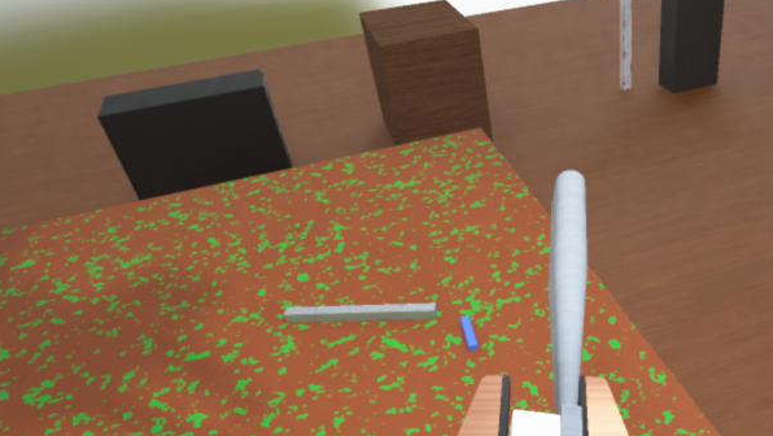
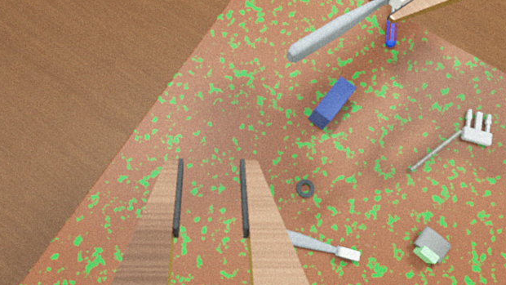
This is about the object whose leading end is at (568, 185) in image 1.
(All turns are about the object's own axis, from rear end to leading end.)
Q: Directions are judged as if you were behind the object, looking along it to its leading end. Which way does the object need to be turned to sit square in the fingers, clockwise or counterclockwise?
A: Counterclockwise
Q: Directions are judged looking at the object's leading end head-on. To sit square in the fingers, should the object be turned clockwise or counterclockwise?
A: Clockwise
